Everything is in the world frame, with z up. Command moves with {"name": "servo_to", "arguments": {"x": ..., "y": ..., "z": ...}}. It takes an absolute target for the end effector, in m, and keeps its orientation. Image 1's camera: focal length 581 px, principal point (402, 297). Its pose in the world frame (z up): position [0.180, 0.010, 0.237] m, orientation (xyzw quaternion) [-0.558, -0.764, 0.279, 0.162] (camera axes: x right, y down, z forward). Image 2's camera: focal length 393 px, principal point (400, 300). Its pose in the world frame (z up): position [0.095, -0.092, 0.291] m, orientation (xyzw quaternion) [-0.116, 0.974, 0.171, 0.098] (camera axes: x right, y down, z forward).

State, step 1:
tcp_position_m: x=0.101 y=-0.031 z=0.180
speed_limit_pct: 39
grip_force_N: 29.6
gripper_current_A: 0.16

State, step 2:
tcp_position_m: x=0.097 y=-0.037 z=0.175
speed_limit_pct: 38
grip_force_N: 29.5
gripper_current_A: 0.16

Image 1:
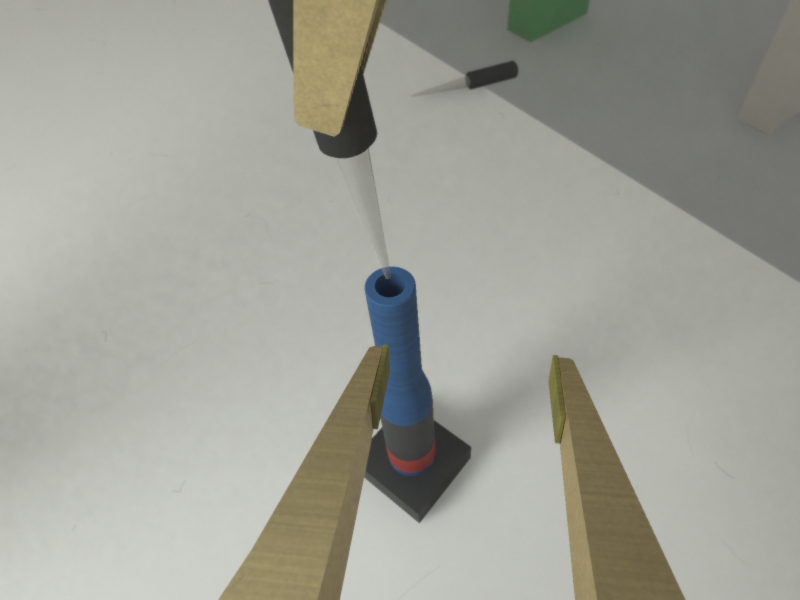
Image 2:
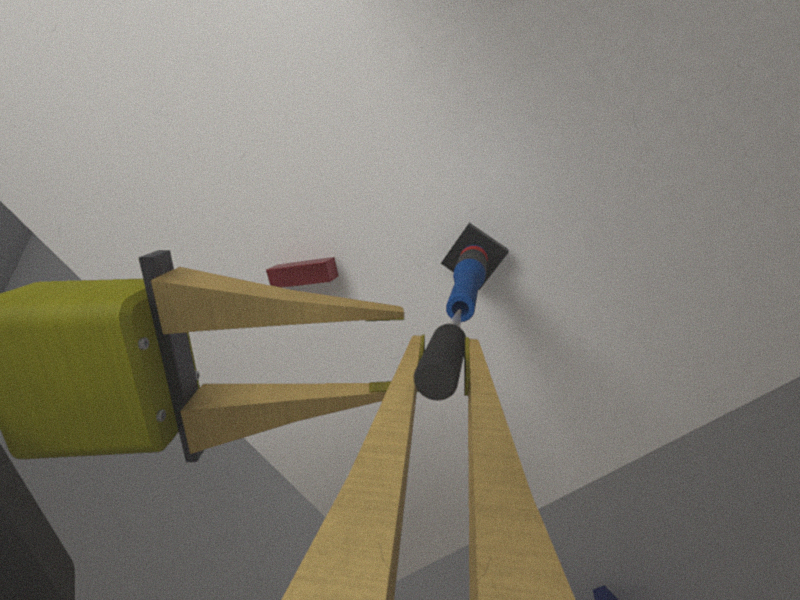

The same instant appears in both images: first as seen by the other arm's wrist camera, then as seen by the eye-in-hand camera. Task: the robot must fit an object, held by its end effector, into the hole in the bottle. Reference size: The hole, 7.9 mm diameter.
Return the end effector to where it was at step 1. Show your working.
Now at x=0.097 y=-0.037 z=0.175
Move by x=0.004 y=0.006 z=0.005
x: 0.097 + 0.004 = 0.101
y: -0.037 + 0.006 = -0.031
z: 0.175 + 0.005 = 0.180
Final answer: {"name": "servo_to", "arguments": {"x": 0.101, "y": -0.031, "z": 0.180}}
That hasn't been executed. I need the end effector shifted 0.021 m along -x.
{"name": "servo_to", "arguments": {"x": 0.076, "y": -0.037, "z": 0.175}}
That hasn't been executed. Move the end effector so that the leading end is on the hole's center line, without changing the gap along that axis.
{"name": "servo_to", "arguments": {"x": 0.097, "y": -0.037, "z": 0.175}}
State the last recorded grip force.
29.5 N
